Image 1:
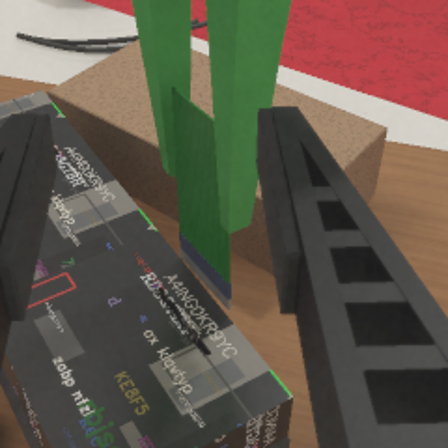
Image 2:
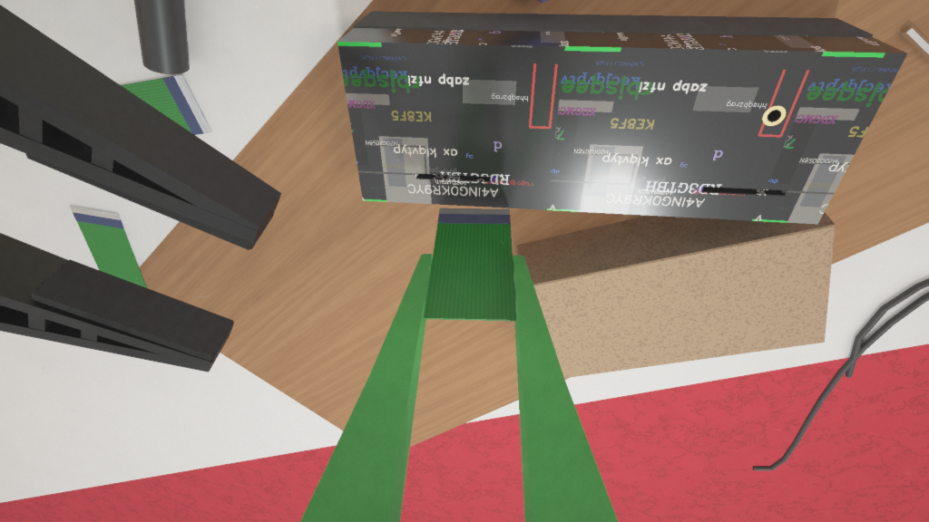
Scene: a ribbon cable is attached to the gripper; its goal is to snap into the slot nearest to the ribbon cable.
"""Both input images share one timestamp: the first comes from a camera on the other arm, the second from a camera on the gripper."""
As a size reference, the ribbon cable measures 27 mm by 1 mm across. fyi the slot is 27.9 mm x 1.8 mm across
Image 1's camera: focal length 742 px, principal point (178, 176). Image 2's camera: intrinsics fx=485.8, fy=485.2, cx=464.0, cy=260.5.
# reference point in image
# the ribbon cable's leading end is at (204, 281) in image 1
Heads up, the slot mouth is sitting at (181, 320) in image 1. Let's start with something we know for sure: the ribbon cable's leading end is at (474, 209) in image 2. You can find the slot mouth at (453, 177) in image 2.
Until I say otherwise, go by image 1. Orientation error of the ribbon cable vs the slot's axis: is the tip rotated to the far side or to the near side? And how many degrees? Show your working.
If it were straight, the ribbon cable would be seen about 43° from end-on
It's seen about 46° from end-on
Its tail end leans 46 - 43 = 3° to the far side, so its tip points to the near side
=> 3° to the near side
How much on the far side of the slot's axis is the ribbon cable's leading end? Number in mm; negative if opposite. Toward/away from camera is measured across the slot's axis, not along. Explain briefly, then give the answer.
Image 1: tip at (204, 281), slot at (181, 320)
Image 2: tip at (474, 209), slot at (453, 177)
Let g be the gap along the axis, d the offset away from image 1's camera, and s the offset to the right in image 1
s ≈ 6.7 mm
In image 1 it looks 11.0 mm out along the axis: 0.64 g + 0.77 d - 0.02 s = 11.0
In image 2 it looks 11.2 mm across the axis (right is positive): 0.96 d - 0.28 s = 11.2
Solving: g = 1.0 mm, d = 13.6 mm
=> +13.6
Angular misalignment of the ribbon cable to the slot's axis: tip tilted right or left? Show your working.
Tip at (204, 281)
50 mm back along its center line: (200, 139)
If it were straight, that would be at (206, 147)
The difference has a component of 5.7 px left
At about 3.91 px/mm, that's 5.7 / 3.91 = 1.5 mm
Its tail end leans asin(1.5 / 50) = 2° that way, so its tip points right
=> right
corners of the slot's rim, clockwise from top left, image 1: (155, 289), (160, 287), (210, 353), (204, 356)
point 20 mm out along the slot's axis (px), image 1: (180, 271)
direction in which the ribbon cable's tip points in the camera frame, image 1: [0.04, 0.81, 0.58]
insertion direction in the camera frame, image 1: [0.02, 0.77, 0.63]
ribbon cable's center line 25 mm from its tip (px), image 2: (472, 248)
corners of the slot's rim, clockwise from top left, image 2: (416, 174), (490, 177), (490, 181), (416, 178)
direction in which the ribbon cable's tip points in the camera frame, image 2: [0.04, -0.62, 0.78]
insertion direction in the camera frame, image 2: [0.11, -0.61, 0.78]
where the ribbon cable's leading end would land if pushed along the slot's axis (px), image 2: (474, 208)
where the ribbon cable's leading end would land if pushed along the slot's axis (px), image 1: (204, 284)
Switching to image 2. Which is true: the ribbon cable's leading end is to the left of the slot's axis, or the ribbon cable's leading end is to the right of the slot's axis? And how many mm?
10.6 mm right
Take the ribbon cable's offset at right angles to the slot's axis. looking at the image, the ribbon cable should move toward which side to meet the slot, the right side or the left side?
the left side
